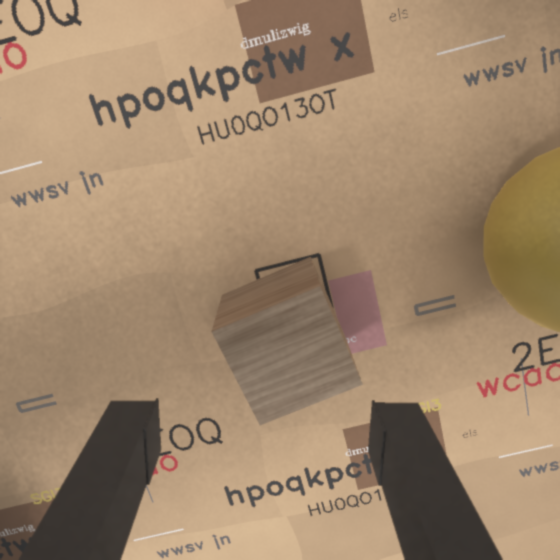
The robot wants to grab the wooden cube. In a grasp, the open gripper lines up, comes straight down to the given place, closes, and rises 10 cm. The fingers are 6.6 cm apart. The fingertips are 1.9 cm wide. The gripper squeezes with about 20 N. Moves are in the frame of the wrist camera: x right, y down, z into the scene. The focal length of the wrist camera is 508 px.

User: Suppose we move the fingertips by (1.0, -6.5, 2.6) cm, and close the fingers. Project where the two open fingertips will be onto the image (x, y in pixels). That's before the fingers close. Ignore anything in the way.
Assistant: (204, 225) and (384, 228)

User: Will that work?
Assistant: No

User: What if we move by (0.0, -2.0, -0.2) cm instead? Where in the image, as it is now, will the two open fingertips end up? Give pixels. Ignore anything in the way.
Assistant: (158, 361) and (370, 363)

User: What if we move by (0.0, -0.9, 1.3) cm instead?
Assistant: (169, 386) and (362, 388)

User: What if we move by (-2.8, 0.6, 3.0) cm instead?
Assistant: (104, 418) and (282, 419)
